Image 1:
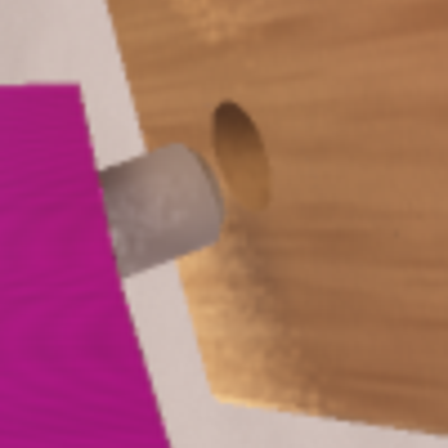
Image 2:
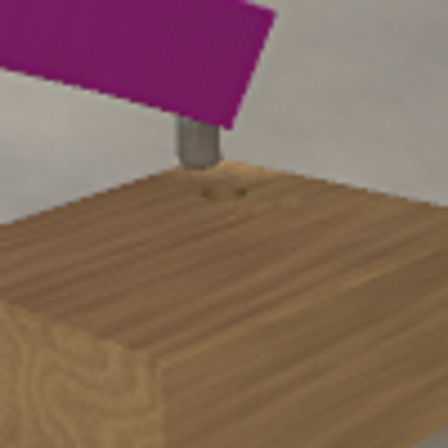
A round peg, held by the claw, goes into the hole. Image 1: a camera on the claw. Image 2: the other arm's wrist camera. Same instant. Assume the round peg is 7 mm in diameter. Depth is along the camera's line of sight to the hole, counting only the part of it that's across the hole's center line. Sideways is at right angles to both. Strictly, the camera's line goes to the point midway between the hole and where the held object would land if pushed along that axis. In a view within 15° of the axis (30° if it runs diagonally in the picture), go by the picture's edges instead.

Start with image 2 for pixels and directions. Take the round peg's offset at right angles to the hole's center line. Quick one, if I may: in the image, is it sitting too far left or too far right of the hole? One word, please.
left

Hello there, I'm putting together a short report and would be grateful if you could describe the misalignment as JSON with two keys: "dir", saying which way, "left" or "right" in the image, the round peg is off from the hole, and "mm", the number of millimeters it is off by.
{"dir": "left", "mm": 3.9}

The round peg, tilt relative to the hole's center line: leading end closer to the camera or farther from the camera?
closer

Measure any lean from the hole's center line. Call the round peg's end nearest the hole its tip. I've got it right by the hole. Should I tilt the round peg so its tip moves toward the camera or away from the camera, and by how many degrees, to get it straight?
Tip away from the camera, 6°

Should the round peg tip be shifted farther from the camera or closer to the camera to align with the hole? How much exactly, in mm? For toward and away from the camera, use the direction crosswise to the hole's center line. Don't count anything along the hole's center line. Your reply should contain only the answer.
3.0 mm farther

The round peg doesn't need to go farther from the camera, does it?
Yes, it does.
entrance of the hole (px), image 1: (241, 156)
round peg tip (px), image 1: (207, 188)
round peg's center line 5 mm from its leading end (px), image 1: (143, 212)
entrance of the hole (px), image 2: (223, 192)
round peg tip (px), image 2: (199, 166)
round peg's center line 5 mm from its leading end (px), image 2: (199, 137)
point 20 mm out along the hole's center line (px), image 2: (221, 78)
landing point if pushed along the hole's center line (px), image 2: (200, 198)
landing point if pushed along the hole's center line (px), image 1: (276, 167)

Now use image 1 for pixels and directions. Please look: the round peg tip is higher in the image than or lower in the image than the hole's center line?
lower

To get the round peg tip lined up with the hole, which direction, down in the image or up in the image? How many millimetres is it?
1.4 mm up

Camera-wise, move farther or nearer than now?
Farther

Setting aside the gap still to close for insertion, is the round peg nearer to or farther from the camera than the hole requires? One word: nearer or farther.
nearer
